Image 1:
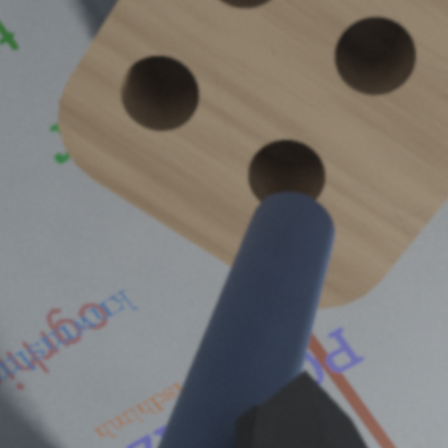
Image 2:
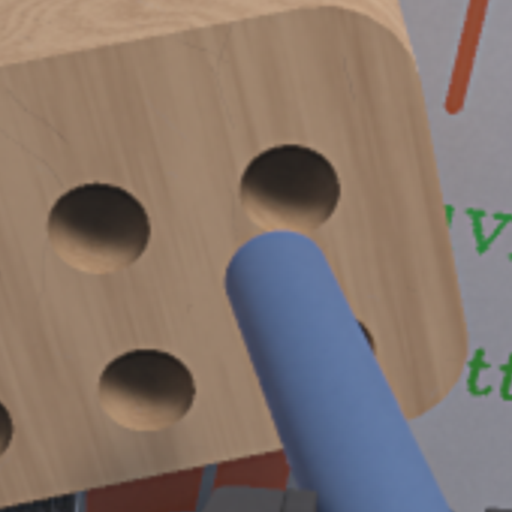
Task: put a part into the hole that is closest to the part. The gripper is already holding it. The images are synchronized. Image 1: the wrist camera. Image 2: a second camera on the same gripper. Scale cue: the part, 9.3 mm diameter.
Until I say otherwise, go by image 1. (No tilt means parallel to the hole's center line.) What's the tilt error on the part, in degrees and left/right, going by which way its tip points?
7.4° right

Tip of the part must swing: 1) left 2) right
1

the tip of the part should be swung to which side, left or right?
left

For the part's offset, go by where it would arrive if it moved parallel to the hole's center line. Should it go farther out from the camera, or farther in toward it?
Farther out from the camera, 1.2 mm.

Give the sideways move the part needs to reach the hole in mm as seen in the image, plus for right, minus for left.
-1.2 mm

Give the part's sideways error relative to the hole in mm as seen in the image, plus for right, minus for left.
+1.2 mm

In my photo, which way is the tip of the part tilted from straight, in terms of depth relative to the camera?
Toward the camera

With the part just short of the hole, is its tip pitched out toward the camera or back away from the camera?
Out toward the camera
